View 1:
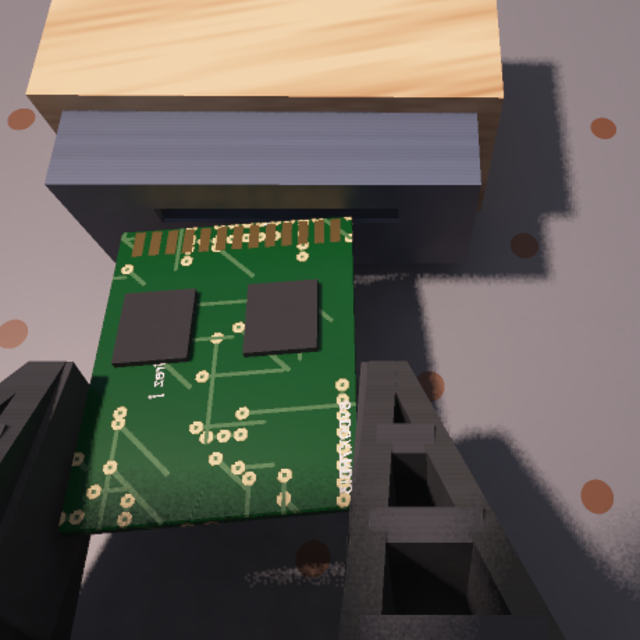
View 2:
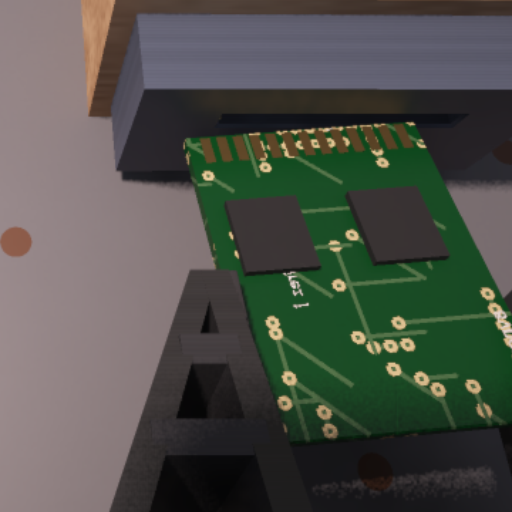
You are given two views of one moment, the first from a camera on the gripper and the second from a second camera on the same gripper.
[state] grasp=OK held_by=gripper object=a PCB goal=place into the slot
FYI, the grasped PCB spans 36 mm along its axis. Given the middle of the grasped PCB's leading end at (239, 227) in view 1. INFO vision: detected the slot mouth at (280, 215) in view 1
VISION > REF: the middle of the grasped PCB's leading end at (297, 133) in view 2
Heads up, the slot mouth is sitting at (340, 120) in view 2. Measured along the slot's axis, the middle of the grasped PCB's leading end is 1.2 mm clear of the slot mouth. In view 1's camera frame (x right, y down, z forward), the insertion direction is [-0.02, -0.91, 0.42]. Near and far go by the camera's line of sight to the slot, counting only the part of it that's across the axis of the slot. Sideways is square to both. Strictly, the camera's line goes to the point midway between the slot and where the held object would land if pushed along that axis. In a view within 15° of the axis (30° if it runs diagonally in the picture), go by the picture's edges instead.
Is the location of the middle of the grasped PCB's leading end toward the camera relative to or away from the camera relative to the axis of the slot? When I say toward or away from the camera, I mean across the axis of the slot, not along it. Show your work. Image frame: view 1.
View 1: leading end at (239, 227), slot at (280, 215)
View 2: leading end at (297, 133), slot at (340, 120)
Let g be the gap along the axis, d the offset away from view 1's camera, and s the offset to the right in view 1
s ≈ -4.9 mm
In view 1 it looks 2.0 mm out along the axis: 0.88 g + 0.47 d + 0.01 s = 2.0
In view 2 it looks -5.0 mm across the axis (right is positive): -0.67 d + 0.74 s = -5.0
Solving: g = 1.2 mm, d = 2.1 mm
Final answer: away
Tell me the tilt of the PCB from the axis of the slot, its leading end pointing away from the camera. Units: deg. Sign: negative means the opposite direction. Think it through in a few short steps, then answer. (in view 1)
If it were straight, the PCB would be seen about 63° from end-on
It's seen about 52° from end-on
Its back end leans 63 - 52 = 11° toward the camera, so its leading end points away from the camera
Final answer: 11
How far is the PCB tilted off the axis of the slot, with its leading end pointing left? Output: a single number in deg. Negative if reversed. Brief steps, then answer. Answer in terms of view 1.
Leading end at (239, 227)
30 mm back along its center line: (217, 460)
If it were straight, that would be at (212, 474)
The difference has a component of 4.7 px right
At about 9.98 px/mm, that's 4.7 / 9.98 = 0.5 mm
Its back end leans asin(0.5 / 30) = 1° that way, so its leading end points left
Final answer: 1
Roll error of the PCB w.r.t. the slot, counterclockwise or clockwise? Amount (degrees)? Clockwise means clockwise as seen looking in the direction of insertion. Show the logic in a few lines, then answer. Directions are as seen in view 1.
Across its leading end, its midline runs from (125, 235) to (352, 219)
Matched to the slot, that would run from (123, 233) to (352, 221)
So it's rolled about 2° counterclockwise
Final answer: counterclockwise, 2 degrees
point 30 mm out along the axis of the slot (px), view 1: (260, 460)
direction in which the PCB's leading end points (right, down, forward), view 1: [-0.08, -0.81, 0.58]
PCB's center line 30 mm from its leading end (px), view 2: (389, 370)
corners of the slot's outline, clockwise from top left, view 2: (224, 115), (464, 115), (451, 126), (218, 126)
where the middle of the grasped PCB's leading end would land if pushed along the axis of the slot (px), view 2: (295, 124)
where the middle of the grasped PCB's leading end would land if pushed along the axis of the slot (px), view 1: (240, 219)
